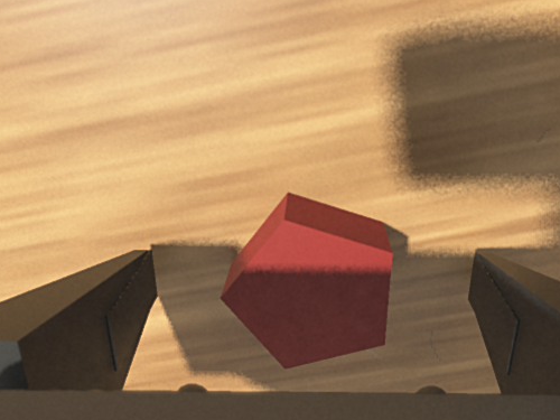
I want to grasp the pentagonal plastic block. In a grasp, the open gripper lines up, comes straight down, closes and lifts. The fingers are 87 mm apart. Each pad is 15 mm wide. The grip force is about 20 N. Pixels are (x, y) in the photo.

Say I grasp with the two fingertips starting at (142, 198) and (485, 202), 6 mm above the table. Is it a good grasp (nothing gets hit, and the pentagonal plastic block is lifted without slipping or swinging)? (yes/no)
yes
